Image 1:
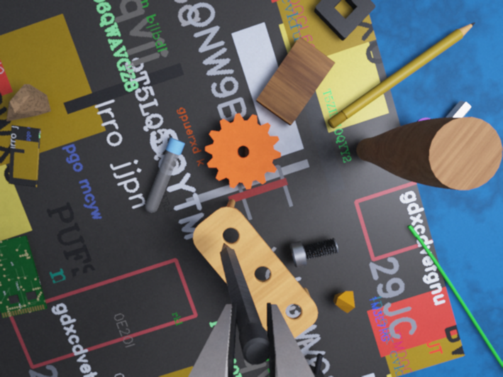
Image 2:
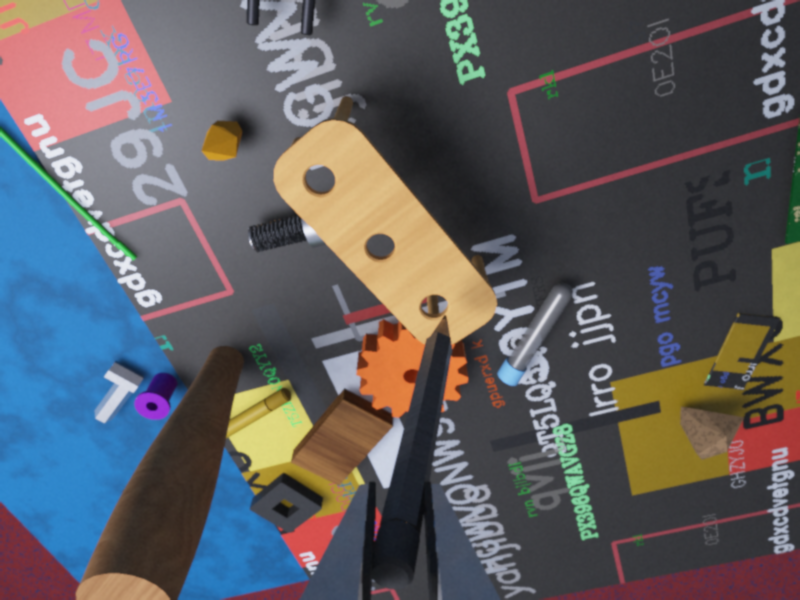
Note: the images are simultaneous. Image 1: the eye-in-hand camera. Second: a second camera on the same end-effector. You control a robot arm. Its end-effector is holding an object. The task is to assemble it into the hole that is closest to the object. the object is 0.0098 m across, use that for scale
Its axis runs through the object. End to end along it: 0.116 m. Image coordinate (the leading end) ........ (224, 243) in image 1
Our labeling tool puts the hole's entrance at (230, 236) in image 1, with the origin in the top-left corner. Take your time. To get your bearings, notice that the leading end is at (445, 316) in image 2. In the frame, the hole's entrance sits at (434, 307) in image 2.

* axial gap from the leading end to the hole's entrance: 10.0 mm

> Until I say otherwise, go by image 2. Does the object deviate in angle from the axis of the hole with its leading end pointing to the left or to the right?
right

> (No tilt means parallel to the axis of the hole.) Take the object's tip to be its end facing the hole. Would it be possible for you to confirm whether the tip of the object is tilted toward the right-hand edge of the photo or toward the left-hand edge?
It is tilted toward the right-hand edge.
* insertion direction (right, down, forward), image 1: [0.00, -0.11, 0.99]

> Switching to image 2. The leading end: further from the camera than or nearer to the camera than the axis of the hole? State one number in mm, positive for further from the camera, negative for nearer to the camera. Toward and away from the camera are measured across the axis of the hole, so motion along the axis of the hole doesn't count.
-1.8

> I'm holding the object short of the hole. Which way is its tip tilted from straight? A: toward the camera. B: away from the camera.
B

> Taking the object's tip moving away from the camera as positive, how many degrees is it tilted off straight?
5°
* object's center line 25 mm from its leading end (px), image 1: (228, 257)
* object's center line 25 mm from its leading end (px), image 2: (438, 350)
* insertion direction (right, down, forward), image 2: [0.00, -0.51, 0.86]
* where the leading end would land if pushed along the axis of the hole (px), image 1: (225, 239)
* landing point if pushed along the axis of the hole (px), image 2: (443, 302)
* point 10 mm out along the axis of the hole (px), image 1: (229, 240)
